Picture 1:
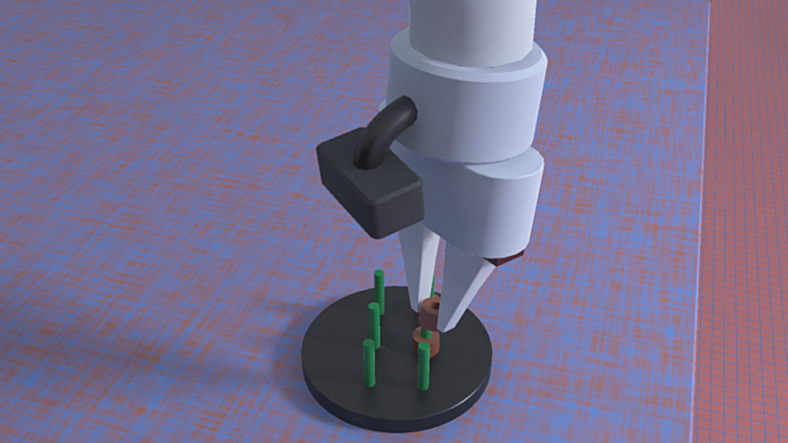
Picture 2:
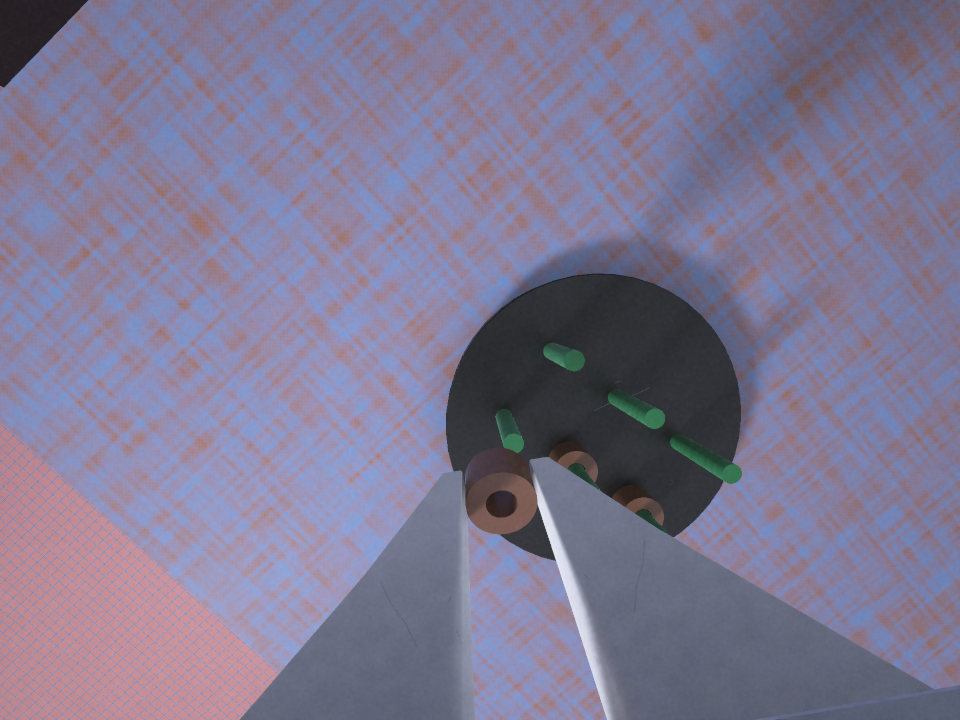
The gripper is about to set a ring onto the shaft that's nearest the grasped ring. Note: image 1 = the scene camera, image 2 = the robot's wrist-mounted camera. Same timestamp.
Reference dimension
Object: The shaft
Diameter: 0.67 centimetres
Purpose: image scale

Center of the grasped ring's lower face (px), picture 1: (432, 322)
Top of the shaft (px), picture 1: (424, 345)
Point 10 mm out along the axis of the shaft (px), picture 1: (424, 333)
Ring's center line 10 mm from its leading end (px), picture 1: (435, 308)
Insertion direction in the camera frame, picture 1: [0.00, 0.81, 0.59]
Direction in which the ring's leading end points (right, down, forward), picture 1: [-0.14, 0.86, 0.49]
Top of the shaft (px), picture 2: (513, 443)
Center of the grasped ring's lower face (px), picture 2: (497, 475)
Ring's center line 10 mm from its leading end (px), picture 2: (500, 499)
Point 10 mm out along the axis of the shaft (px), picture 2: (517, 454)
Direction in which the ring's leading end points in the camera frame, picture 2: [-0.05, -0.29, 0.96]
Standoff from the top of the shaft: 23 mm
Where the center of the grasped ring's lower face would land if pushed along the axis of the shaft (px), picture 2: (491, 446)
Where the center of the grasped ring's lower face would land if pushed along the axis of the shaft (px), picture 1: (431, 352)
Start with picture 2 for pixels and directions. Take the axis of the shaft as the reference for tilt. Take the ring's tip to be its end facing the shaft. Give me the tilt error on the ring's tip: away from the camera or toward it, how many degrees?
Toward the camera, 10°
